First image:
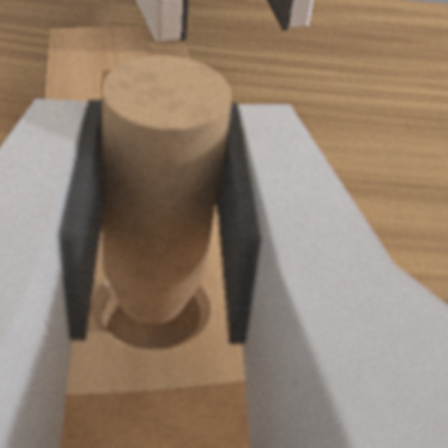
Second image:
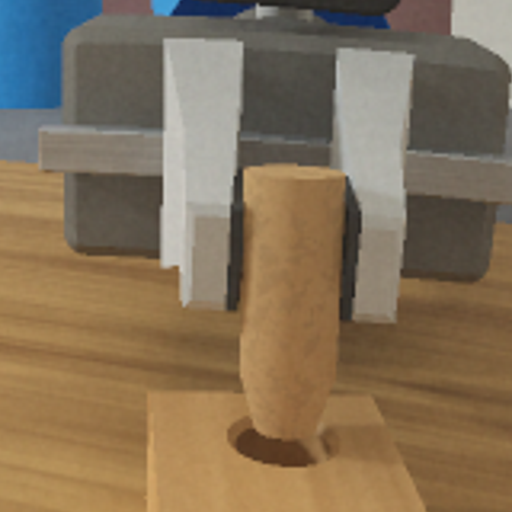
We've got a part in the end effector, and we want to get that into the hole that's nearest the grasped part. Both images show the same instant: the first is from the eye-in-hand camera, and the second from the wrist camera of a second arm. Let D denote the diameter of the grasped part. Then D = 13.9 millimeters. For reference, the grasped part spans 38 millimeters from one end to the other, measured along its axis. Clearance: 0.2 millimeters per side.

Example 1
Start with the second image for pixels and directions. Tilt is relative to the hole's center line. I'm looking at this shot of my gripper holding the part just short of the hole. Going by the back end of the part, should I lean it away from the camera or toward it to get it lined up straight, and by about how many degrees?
Toward the camera, 6°
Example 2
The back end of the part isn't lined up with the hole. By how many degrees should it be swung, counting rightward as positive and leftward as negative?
+2°
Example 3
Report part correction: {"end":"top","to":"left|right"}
{"end":"top","to":"right"}
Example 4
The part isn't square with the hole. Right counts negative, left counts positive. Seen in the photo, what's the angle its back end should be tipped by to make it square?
-2°
